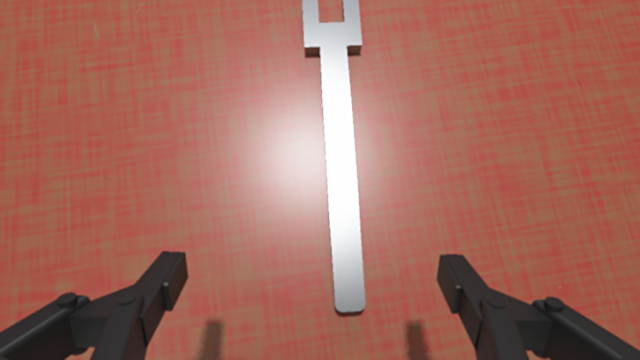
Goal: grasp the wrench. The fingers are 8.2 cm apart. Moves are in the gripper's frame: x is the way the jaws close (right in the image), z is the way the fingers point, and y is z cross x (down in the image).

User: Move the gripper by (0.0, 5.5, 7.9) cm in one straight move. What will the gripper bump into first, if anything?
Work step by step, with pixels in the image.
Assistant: Path of the gripper's tip: (313, 265) to (313, 271)
Height above the table: 7.3 cm to -2.4 cm
After 7.1 cm, a finger hits the table at (215, 278).
Answer: The table

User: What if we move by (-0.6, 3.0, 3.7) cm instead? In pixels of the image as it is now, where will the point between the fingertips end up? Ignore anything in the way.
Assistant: (299, 277)

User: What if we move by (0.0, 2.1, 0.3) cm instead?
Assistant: (313, 310)
